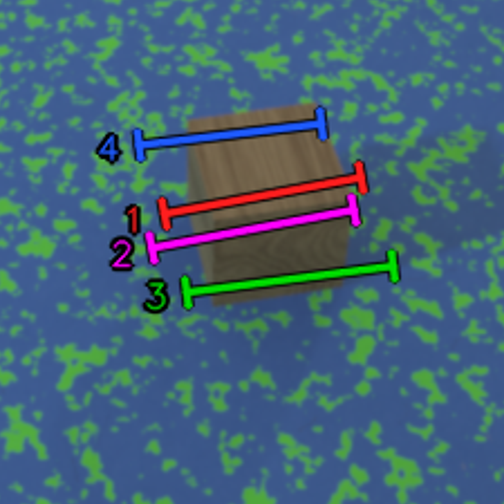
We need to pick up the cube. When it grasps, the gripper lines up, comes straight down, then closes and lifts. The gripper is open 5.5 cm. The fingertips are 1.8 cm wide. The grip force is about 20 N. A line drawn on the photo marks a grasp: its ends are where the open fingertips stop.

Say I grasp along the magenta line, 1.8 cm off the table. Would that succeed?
Yes
